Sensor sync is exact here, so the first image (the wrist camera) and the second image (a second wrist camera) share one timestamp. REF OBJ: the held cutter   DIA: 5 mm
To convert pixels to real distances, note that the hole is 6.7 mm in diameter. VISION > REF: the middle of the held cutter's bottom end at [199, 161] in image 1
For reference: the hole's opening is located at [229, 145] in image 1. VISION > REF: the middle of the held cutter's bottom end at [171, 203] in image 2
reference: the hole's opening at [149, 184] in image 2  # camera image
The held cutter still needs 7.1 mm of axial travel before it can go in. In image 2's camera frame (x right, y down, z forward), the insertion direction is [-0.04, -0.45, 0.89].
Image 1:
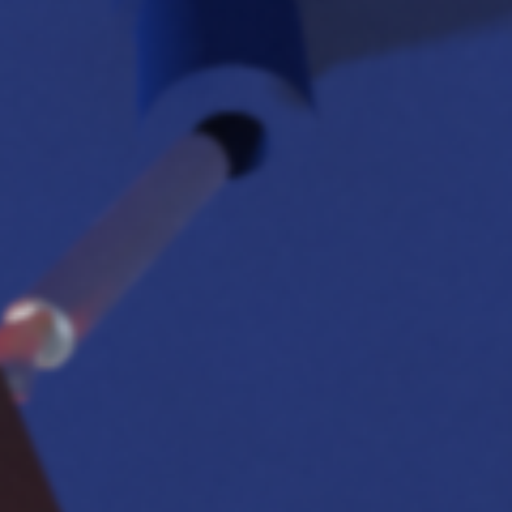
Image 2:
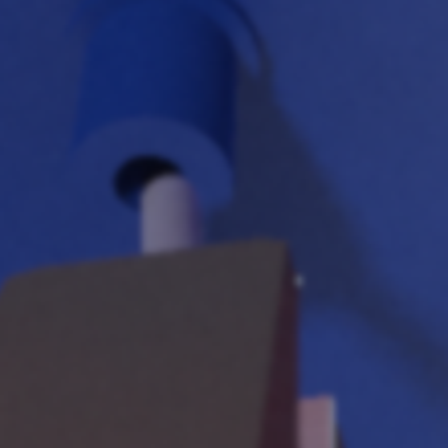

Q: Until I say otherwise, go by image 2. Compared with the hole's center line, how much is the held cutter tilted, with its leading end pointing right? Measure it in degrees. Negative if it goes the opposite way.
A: -1.5
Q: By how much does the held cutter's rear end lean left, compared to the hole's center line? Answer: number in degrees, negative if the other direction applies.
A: -1.5
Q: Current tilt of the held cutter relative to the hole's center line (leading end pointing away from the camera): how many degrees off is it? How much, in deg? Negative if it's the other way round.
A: 23.8
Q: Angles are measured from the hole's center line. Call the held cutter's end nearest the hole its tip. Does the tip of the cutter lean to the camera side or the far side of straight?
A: It leans to the far side, by 23.8°.
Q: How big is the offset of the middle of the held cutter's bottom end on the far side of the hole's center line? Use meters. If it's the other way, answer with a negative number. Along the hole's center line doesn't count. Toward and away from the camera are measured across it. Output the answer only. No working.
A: -0.0035
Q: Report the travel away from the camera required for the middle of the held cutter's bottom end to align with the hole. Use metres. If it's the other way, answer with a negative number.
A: 0.0035
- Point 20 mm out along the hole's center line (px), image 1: [242, 285]
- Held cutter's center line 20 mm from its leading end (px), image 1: [104, 263]
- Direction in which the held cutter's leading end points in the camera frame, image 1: [0.38, -0.25, 0.89]
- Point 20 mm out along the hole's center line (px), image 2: [137, 329]
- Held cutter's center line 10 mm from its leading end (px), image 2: [172, 232]
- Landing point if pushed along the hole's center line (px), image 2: [174, 154]
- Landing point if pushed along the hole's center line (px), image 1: [196, 114]
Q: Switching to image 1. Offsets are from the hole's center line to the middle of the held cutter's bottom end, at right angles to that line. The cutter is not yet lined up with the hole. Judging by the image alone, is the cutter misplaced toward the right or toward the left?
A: Toward the left
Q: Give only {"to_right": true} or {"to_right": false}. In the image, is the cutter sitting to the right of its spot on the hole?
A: {"to_right": false}
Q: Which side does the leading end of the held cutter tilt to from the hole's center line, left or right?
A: Right
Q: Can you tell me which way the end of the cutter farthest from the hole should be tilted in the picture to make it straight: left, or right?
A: Right
